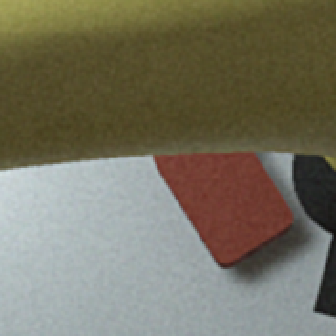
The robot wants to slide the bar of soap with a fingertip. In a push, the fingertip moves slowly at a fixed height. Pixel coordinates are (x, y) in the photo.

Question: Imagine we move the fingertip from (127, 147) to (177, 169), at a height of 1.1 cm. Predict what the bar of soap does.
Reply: It slides along with almost no turn.
